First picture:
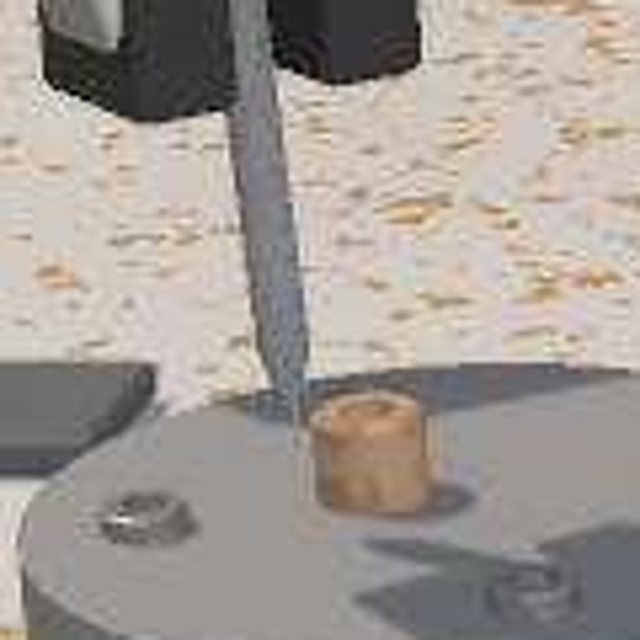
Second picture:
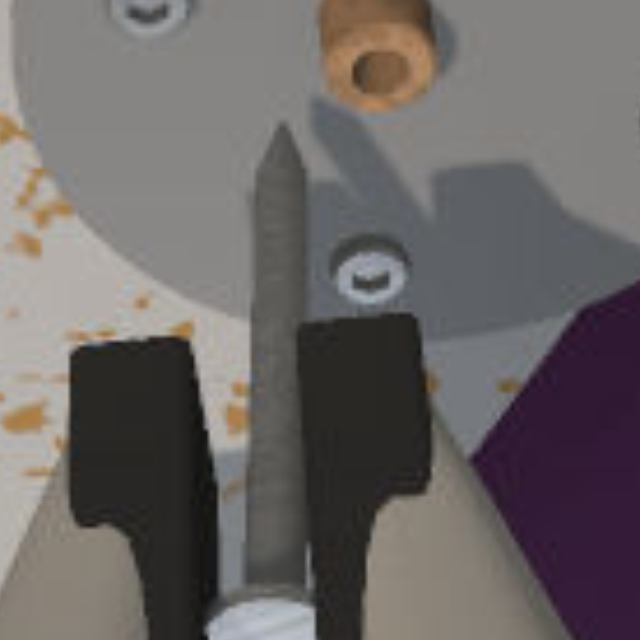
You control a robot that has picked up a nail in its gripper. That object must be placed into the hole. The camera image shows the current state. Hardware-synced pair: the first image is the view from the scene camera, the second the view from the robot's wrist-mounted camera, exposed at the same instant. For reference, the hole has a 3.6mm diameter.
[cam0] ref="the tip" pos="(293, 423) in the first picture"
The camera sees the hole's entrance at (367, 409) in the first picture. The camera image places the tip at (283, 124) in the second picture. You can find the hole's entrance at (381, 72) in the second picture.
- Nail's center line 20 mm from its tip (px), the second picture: (278, 371)

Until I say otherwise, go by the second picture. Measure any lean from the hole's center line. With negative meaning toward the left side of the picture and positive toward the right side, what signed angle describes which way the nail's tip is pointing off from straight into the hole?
+3°

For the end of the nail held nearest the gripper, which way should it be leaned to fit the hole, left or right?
right
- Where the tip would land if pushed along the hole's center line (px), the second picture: (282, 112)

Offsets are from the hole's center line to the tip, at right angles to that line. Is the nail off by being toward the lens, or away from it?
Away from the lens, 2.3 mm.

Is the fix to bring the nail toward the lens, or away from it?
Toward the lens, 2.3 mm.

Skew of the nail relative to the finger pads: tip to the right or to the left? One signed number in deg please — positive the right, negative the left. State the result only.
3
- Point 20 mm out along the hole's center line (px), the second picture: (410, 311)
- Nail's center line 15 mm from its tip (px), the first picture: (261, 180)
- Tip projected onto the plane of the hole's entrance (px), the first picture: (295, 442)

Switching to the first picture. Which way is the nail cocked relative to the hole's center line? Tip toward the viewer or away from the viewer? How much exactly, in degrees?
2 deg away
